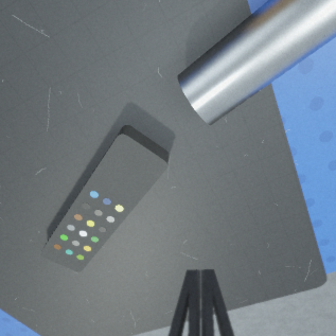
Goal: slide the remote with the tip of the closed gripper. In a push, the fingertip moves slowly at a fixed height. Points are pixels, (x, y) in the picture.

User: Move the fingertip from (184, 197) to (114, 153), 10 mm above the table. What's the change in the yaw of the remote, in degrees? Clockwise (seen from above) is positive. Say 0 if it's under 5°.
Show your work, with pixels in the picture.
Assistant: In the picture, it goes mostly left.
The center of mass is at (99, 209).
The push's line passes above the center of mass.
Pushing left, above the center of mass, turns it counterclockwise.
Answer: -24
